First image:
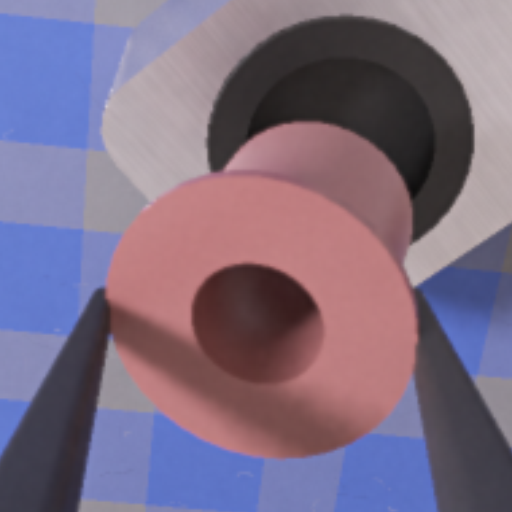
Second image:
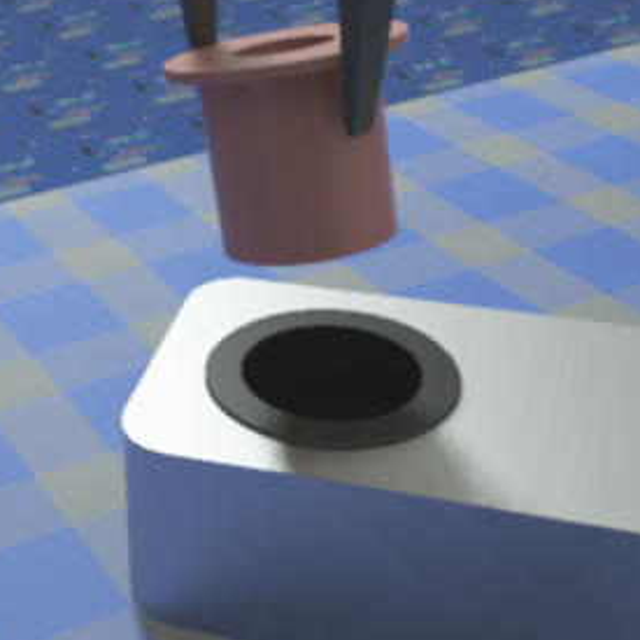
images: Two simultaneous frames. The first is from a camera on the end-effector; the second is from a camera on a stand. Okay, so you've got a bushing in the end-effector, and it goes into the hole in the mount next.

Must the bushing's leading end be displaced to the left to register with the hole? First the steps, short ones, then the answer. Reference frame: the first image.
Leading end at (313, 216), hole at (340, 148)
Gap along the axis ≈ 23.7 mm
Pushed straight in, it lands at (307, 154)
Its miss has a component of 33.4 px to the left
Scale that way ≈ 6.1 px/mm
Offset = 33.4 / 6.1 = 5.5 mm
Answer: no

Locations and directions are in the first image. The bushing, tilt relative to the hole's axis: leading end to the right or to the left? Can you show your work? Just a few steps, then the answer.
Leading end at (313, 216)
30 mm back along its center line: (262, 313)
If it were straight, that would be at (324, 320)
The difference has a component of 60.2 px to the left
At about 8.06 px/mm, that's 60.2 / 8.06 = 7.5 mm
Its rear end leans asin(7.5 / 30) = 14° that way, so its leading end points to the right
Answer: right

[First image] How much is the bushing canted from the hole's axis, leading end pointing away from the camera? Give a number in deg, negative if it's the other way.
3

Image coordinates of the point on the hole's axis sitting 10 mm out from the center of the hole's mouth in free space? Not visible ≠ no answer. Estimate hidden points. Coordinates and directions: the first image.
(344, 172)

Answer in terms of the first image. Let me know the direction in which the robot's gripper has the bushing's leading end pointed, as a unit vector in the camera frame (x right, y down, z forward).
[0.25, -0.42, 0.87]

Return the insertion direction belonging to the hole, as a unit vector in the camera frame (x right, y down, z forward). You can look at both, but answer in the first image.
[0.00, -0.44, 0.90]

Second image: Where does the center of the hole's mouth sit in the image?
(330, 370)

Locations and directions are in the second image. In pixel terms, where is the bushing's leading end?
(309, 239)

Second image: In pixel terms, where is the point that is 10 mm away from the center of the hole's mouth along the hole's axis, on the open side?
(332, 320)

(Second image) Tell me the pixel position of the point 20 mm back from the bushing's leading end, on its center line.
(293, 123)

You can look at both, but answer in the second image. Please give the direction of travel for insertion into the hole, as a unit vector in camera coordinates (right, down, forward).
[0.07, 0.87, 0.48]

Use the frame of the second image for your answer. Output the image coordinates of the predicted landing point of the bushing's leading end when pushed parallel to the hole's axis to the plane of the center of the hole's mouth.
(305, 359)

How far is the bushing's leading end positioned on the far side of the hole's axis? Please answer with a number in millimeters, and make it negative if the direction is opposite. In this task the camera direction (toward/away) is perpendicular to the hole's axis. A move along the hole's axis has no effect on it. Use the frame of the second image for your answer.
3.4

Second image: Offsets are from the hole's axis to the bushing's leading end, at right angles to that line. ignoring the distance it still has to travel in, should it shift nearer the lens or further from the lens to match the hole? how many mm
nearer the lens, 3.4 mm

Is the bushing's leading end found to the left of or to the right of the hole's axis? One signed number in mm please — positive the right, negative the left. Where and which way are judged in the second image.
-4.3

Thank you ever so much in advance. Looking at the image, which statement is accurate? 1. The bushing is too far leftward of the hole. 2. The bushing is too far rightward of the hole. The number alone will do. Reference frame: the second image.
1
